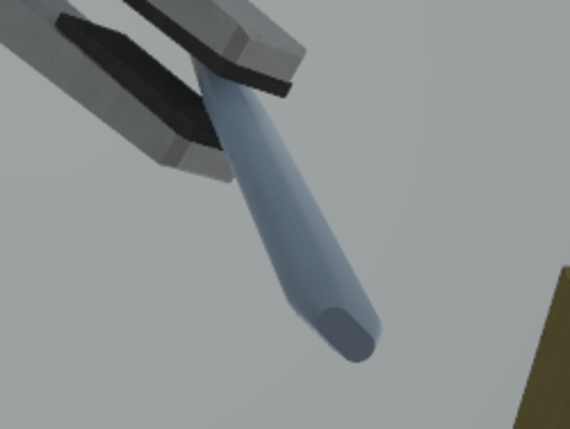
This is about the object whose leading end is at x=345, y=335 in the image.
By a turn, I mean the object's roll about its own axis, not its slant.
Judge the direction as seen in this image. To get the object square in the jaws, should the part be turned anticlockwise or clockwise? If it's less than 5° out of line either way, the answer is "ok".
Anticlockwise
